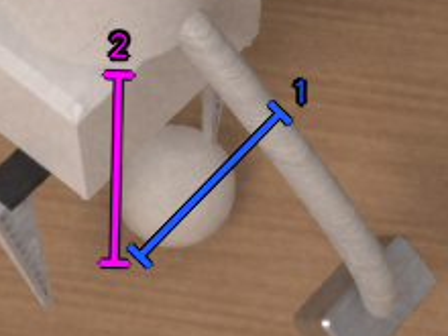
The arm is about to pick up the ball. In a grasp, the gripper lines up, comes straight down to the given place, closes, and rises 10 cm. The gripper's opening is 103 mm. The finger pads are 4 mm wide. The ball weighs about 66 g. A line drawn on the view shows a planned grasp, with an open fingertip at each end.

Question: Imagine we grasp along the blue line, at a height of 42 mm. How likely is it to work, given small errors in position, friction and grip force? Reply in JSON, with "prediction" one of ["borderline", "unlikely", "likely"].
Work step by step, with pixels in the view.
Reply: Open fingertips: (139, 256) and (280, 113)
Way in: clear.
The fingers overlap it by 14 mm from their tips.
They meet a corner or a slope.
That's too steep for friction to hold.
Answer: {"prediction": "unlikely"}
